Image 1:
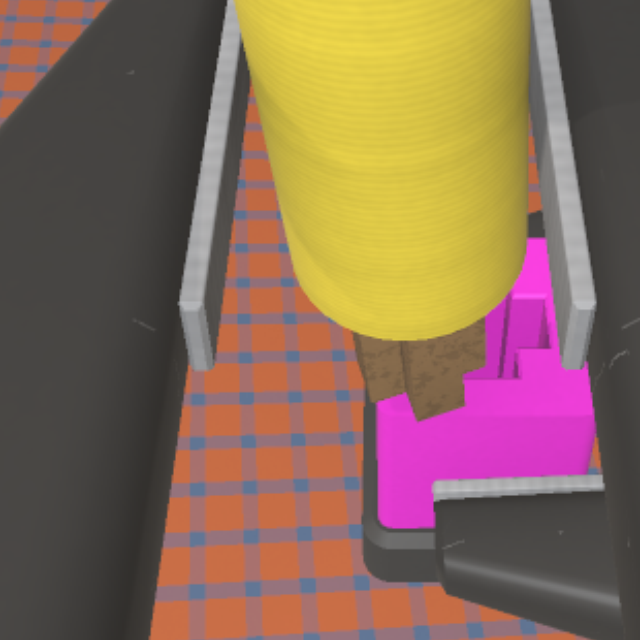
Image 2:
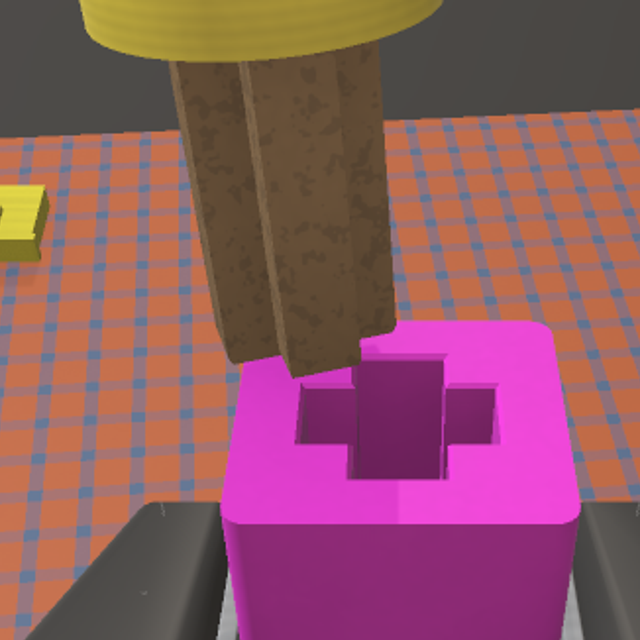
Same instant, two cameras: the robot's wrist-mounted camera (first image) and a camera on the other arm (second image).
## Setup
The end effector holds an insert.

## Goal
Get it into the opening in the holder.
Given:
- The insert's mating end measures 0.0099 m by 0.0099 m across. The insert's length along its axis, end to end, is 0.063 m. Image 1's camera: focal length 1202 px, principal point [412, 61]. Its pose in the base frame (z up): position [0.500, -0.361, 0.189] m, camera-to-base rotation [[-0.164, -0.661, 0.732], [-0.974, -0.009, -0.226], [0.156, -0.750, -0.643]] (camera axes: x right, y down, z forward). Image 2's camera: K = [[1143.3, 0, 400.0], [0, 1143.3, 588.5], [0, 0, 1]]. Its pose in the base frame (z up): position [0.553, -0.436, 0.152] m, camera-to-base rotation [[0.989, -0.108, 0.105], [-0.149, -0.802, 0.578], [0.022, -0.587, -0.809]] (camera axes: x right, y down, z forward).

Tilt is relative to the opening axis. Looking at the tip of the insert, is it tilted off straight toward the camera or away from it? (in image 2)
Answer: Toward

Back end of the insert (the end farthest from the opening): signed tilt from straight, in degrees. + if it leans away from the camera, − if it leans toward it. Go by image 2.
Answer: 4.5°

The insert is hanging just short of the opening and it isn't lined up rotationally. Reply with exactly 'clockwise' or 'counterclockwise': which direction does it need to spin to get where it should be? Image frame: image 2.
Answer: clockwise

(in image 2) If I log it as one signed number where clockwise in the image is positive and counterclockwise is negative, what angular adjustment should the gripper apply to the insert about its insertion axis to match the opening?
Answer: 17.3°

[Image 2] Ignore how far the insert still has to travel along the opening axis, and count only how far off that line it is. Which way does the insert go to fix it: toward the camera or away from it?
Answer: Toward the camera, 6 mm.

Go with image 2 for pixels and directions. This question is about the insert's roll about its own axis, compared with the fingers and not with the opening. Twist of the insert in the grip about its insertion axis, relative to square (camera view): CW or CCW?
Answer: CCW

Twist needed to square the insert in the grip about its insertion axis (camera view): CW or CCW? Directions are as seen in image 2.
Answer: CW

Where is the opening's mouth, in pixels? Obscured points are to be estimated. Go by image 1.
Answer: [484, 321]

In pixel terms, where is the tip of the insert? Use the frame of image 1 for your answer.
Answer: [421, 365]

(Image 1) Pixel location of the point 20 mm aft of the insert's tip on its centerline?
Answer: [406, 217]

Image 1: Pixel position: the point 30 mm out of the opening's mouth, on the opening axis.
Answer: [507, 65]

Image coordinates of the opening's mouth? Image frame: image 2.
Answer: [400, 412]

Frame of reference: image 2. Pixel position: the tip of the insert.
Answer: [306, 333]

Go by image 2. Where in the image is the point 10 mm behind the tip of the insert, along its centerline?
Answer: [285, 163]

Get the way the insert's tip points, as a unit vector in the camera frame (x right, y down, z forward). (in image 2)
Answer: [0.06, 0.75, 0.66]

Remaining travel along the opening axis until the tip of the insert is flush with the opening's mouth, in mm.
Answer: 2 mm

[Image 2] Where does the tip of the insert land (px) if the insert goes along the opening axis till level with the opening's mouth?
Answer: [307, 355]

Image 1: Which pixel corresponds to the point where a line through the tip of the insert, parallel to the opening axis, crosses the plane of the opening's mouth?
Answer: [421, 376]

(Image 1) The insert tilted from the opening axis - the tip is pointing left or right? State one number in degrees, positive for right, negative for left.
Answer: +4.0

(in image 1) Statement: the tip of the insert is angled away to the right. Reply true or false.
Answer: true
